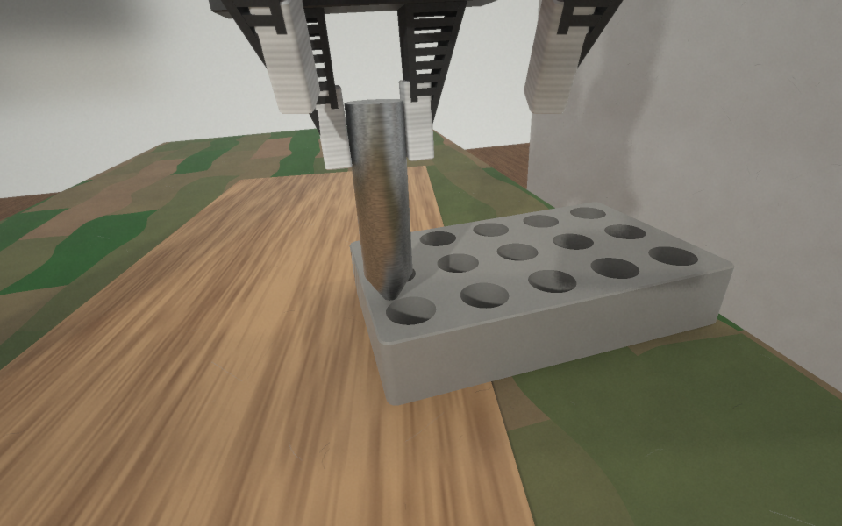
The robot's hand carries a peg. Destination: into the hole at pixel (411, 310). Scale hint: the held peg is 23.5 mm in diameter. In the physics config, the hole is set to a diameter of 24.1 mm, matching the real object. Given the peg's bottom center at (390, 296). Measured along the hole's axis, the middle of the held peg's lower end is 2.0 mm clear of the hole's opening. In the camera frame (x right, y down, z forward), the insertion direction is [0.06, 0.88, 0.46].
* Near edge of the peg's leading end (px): (390, 300)
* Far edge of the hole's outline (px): (409, 296)
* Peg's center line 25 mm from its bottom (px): (386, 251)
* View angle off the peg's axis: 59°
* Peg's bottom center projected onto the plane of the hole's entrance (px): (390, 300)
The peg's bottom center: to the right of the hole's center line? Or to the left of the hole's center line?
Left
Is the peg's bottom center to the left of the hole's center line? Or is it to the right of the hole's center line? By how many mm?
9.2 mm left
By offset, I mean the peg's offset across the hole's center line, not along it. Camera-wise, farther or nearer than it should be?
Farther
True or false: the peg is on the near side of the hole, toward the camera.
False
